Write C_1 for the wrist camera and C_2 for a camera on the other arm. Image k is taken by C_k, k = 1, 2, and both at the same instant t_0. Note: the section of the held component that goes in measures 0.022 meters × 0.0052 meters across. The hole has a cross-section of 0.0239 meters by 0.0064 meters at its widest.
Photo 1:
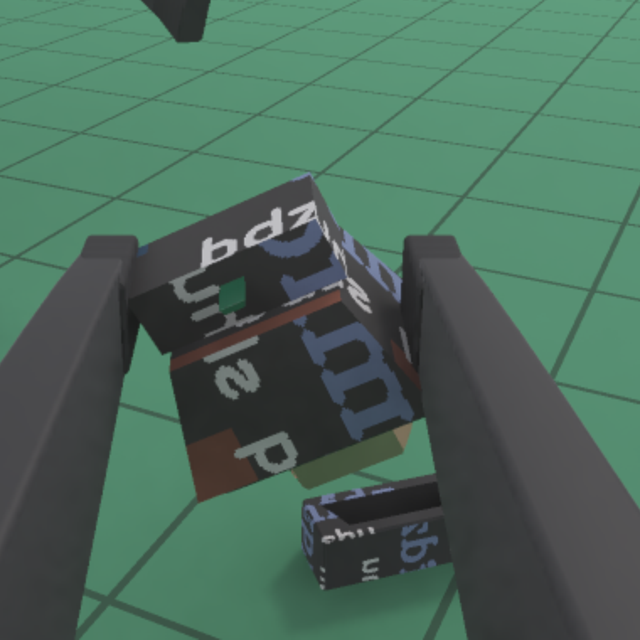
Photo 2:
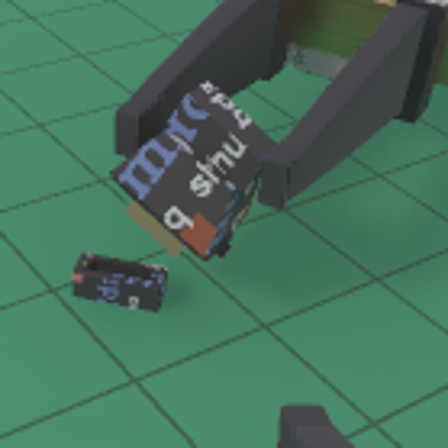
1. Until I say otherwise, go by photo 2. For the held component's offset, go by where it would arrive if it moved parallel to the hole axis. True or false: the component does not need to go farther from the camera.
True
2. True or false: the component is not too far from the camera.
False
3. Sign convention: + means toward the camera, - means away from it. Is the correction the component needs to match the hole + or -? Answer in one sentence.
The correction is +.
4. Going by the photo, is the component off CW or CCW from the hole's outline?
It's off 17.1° CW.
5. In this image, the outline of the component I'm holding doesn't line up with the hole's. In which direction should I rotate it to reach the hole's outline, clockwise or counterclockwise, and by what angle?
Counterclockwise, 17.1°.
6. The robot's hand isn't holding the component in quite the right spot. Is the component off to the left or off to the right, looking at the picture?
It's off to the right.
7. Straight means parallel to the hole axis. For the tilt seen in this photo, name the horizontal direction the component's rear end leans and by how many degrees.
Right, 25.8°
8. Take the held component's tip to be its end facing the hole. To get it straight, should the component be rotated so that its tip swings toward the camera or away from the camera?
Toward the camera
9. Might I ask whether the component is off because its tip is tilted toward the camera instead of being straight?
No
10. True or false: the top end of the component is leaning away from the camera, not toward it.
False
